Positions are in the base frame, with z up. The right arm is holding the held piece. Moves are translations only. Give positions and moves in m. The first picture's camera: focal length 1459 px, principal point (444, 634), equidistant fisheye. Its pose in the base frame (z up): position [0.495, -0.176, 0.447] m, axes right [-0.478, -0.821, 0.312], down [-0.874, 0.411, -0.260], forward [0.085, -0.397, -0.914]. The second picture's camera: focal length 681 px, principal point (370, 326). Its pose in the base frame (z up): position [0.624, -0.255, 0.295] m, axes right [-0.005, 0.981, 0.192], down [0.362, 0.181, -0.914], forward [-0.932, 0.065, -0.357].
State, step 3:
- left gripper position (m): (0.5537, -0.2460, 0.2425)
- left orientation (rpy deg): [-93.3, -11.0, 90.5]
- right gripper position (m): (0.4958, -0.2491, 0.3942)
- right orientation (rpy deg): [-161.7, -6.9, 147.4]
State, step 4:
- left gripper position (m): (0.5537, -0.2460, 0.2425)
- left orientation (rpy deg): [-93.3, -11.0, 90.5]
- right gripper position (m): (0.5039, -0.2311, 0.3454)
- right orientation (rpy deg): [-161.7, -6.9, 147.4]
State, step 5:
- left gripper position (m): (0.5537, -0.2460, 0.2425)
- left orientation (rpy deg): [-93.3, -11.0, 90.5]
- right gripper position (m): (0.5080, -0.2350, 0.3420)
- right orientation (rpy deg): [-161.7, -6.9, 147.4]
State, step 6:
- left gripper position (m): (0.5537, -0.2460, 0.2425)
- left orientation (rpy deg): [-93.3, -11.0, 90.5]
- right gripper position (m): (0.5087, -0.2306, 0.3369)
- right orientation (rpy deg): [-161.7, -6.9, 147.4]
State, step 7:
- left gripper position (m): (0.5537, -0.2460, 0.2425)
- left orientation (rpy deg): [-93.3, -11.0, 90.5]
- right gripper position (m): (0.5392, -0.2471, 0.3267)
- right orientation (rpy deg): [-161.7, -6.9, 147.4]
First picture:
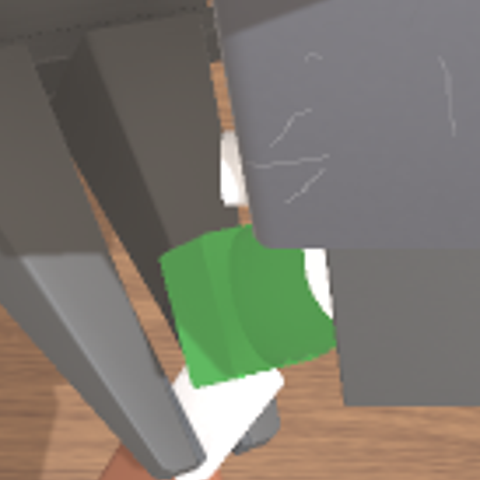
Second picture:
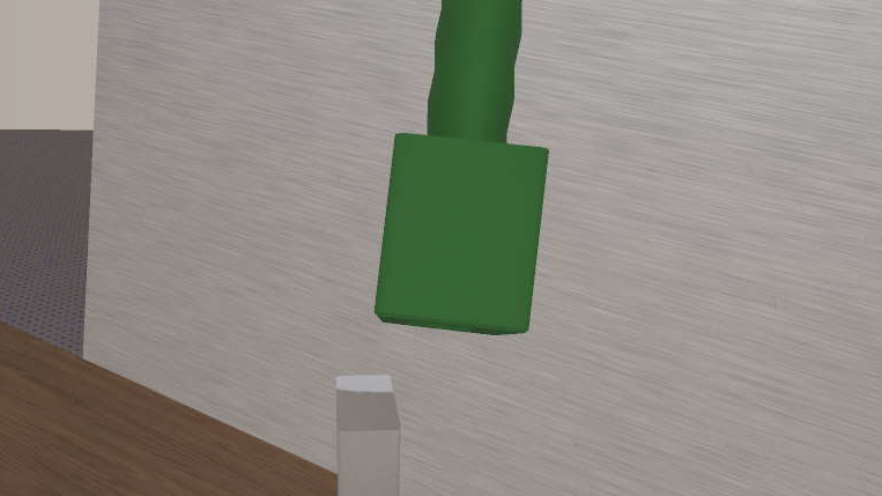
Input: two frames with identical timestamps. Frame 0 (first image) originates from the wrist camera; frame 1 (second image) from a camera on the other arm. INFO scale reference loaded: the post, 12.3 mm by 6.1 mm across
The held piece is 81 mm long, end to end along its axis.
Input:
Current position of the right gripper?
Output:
(0.5392, -0.2471, 0.3267)
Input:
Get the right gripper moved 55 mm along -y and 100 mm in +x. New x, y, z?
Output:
(0.6392, -0.3021, 0.3267)
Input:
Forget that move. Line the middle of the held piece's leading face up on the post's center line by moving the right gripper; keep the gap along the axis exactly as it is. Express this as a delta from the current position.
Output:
(-0.0035, -0.0071, -0.0014)
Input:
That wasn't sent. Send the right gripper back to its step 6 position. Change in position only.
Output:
(-0.0305, 0.0165, 0.0102)
